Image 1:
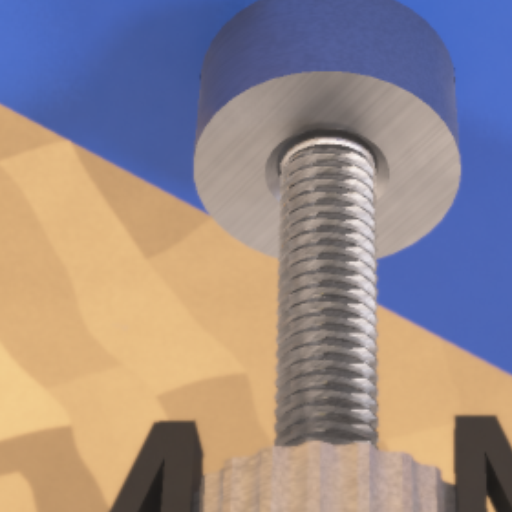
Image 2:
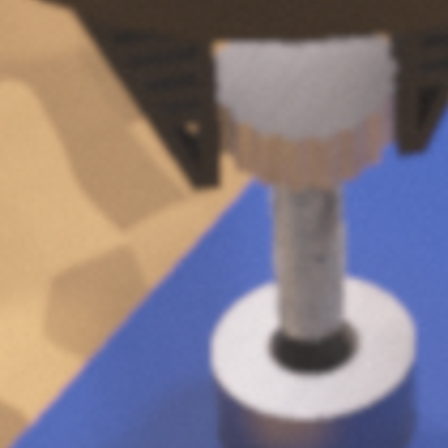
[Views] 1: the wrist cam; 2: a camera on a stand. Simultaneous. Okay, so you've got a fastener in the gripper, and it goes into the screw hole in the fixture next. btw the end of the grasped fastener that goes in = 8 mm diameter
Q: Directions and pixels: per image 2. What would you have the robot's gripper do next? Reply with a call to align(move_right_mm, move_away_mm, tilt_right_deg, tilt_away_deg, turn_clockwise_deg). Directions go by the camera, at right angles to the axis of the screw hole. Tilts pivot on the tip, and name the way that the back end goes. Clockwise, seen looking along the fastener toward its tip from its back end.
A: align(0.2, -2.9, -1, 10, 0)
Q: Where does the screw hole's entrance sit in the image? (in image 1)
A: [327, 174]
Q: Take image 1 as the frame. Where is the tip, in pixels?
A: [328, 164]
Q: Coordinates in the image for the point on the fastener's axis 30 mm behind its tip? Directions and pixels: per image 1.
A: [326, 494]
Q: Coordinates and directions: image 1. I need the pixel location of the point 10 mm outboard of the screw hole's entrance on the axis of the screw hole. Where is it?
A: [326, 260]
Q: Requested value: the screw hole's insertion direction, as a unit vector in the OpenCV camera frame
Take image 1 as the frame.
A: [0.00, -0.75, 0.66]
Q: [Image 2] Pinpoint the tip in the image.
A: [310, 313]
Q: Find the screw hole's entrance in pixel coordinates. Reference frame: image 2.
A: [313, 344]
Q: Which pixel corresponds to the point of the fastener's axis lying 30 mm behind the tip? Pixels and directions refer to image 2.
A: [306, 125]
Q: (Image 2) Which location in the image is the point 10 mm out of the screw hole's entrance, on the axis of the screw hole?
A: [310, 273]
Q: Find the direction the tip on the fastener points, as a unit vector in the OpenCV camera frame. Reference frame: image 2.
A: [-0.03, 0.81, 0.58]
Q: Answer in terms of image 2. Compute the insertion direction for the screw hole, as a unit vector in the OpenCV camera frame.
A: [0.01, 0.90, 0.44]
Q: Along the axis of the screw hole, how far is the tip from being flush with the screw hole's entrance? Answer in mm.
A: 1.9 mm
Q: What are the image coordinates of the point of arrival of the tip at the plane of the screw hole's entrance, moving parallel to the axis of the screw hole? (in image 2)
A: [311, 326]
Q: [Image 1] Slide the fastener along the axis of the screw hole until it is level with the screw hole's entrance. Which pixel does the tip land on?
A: [328, 148]
